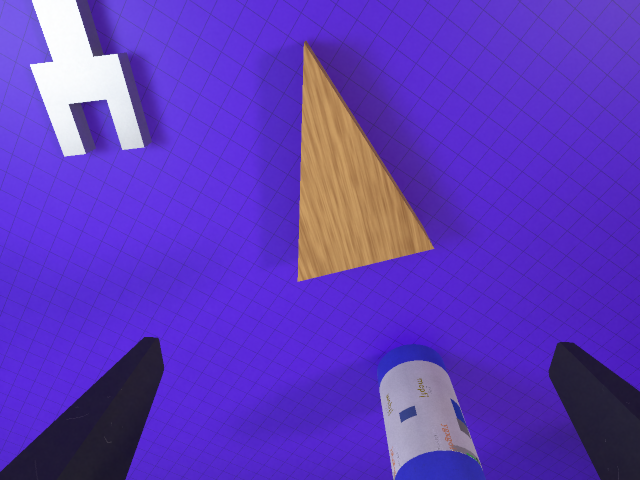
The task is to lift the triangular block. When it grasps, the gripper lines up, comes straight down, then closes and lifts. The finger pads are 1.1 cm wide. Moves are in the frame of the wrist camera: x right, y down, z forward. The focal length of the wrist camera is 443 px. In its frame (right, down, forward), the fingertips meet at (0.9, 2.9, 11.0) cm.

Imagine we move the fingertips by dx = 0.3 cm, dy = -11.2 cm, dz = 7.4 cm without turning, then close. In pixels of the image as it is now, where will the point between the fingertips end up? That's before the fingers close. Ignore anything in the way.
(350, 37)

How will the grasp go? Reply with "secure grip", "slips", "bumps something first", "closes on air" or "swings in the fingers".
secure grip

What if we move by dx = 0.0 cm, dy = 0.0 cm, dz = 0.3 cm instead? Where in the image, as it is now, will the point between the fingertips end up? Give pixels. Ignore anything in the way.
(356, 353)

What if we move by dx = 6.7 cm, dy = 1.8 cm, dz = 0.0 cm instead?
(625, 426)

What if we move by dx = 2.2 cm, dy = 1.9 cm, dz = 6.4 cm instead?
(400, 361)
